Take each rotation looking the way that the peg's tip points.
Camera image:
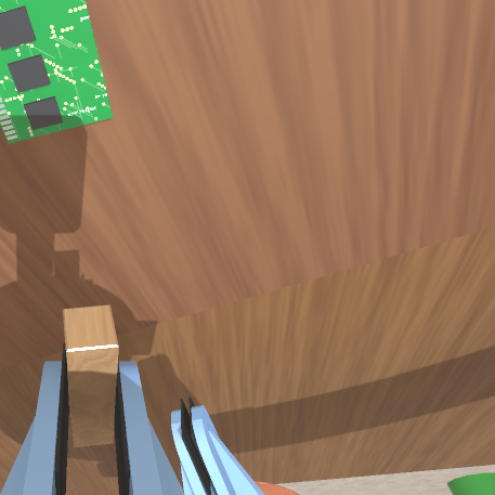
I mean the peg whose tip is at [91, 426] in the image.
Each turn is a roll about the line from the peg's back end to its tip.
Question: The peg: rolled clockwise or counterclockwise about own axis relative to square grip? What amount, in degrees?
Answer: Counterclockwise, 6°
